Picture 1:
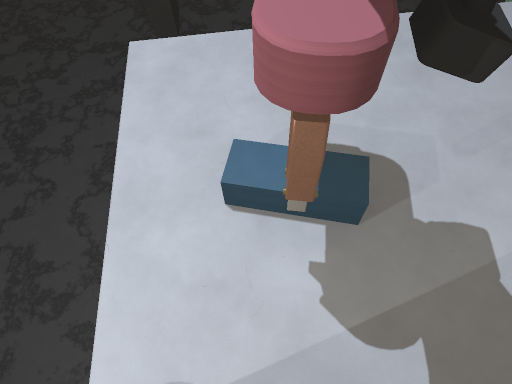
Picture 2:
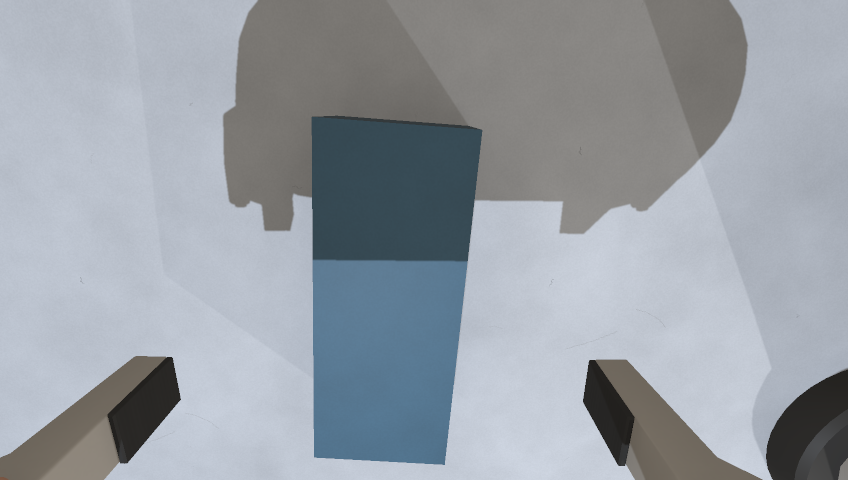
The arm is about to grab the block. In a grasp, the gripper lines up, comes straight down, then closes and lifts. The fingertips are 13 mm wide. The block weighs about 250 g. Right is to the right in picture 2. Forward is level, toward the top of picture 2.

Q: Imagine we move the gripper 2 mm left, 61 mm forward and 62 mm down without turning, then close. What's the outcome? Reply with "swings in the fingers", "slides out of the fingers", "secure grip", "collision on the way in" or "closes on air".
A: secure grip

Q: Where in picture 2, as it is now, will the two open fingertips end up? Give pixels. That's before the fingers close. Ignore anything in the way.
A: (239, 128) and (535, 131)

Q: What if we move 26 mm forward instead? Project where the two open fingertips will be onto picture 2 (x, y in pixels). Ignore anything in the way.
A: (158, 287) and (597, 291)

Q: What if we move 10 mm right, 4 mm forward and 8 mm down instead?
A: (228, 349) and (612, 351)

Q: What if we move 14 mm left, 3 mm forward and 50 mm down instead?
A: (213, 289) and (498, 291)

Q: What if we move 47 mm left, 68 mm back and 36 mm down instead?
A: (141, 468) and (413, 470)

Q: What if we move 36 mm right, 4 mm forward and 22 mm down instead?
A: (329, 324) and (673, 326)

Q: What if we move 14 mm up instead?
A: (142, 416) and (608, 418)

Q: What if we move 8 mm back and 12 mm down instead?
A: (205, 376) and (566, 379)

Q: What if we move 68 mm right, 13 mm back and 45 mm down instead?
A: (432, 333) and (716, 335)
